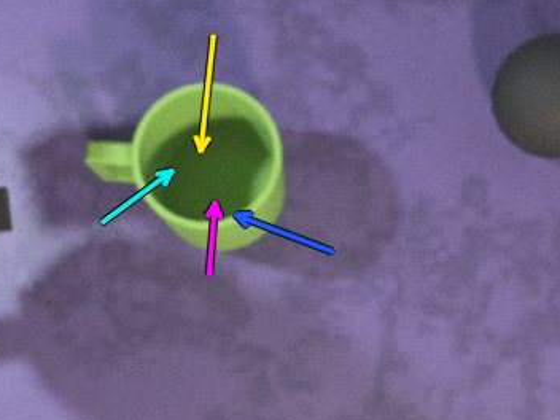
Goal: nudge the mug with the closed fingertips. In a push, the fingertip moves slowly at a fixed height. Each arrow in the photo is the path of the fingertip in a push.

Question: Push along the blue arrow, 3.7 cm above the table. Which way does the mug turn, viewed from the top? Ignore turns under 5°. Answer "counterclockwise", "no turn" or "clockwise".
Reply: clockwise
